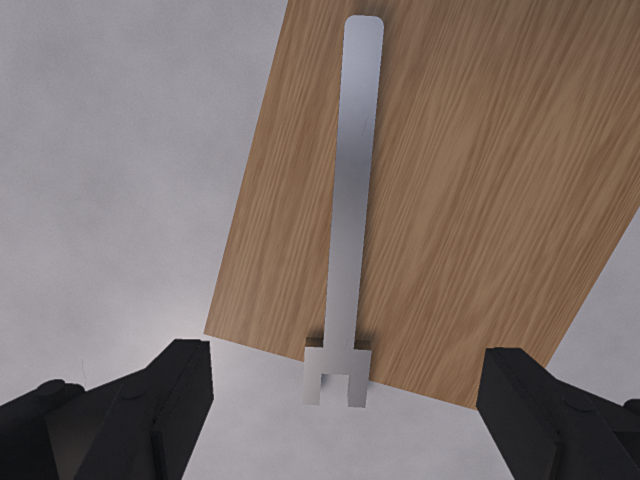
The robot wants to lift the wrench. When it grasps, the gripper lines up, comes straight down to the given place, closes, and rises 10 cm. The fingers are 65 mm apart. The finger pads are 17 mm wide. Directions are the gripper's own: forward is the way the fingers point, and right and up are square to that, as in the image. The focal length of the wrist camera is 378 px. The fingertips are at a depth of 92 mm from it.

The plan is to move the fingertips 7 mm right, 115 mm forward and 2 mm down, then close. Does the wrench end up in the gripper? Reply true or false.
false

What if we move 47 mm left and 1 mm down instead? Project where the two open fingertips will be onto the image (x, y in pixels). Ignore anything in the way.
(22, 368) and (287, 375)

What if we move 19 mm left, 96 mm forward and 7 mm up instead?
(227, 231) and (363, 234)

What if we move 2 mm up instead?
(212, 363) and (480, 370)
